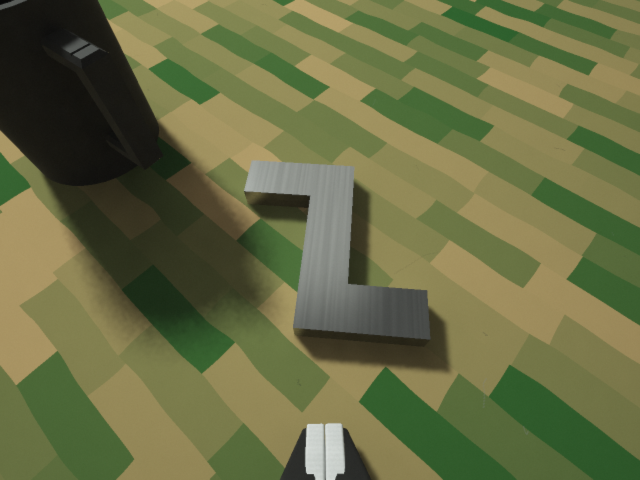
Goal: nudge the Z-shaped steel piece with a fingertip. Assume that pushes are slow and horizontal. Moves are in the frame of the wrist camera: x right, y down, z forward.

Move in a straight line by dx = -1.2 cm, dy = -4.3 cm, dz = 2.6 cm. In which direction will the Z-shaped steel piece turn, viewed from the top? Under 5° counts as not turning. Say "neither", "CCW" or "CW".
CW

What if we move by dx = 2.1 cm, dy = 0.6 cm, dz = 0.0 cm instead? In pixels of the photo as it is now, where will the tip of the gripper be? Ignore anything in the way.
(383, 447)
